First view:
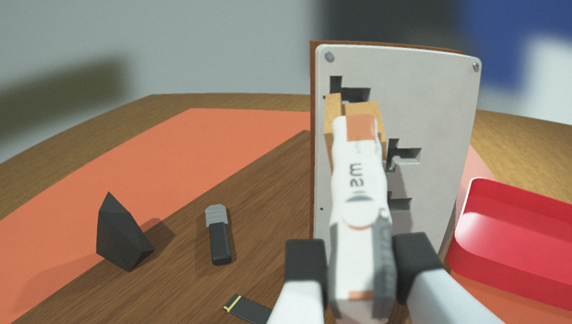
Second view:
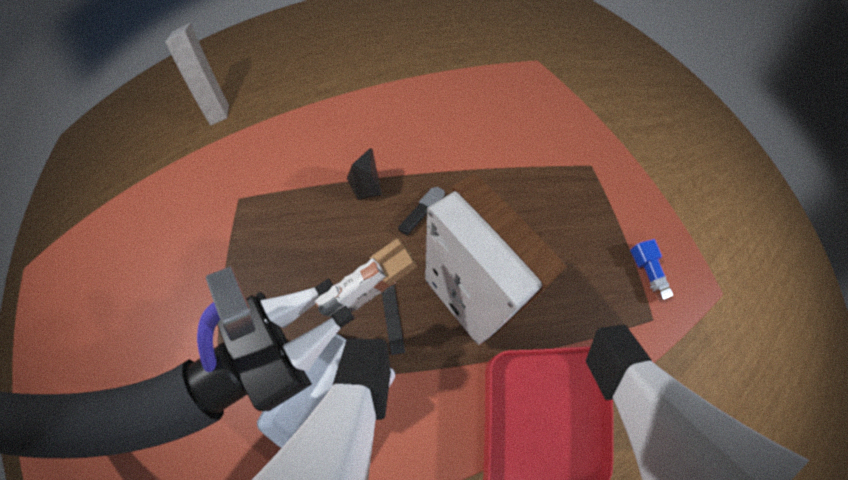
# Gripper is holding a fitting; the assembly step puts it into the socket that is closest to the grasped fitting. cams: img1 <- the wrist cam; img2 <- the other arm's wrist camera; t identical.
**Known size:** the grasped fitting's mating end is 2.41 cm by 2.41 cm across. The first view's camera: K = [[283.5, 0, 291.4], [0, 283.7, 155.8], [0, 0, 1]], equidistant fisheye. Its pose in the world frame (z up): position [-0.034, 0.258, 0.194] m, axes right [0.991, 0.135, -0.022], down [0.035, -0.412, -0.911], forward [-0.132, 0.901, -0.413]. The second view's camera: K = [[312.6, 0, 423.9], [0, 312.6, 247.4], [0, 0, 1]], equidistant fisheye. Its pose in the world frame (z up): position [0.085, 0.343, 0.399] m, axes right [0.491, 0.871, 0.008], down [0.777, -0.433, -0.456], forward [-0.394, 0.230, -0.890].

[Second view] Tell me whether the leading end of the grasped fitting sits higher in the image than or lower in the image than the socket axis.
higher
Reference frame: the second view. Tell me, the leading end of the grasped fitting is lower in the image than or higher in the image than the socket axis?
higher
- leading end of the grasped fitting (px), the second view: (409, 253)
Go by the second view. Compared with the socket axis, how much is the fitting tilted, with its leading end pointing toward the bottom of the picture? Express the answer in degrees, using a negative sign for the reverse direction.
-1
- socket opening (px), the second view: (439, 238)
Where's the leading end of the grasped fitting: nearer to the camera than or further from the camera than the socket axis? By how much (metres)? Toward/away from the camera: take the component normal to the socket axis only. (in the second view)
further, 0.0022 m
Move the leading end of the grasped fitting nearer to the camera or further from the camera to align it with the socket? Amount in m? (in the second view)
nearer, 0.0022 m
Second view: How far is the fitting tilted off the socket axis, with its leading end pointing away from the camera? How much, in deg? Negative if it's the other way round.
-21
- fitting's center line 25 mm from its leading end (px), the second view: (385, 270)
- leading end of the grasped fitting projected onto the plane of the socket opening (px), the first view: (343, 98)
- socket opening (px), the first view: (350, 97)
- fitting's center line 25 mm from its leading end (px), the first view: (356, 146)
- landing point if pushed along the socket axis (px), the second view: (436, 235)
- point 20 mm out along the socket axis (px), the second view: (421, 250)
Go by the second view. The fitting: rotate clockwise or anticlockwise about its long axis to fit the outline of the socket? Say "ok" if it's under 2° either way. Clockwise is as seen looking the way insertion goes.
clockwise
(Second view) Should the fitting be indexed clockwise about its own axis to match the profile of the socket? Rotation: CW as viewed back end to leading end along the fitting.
yes
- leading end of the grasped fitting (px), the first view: (353, 111)
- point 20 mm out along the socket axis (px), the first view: (357, 105)
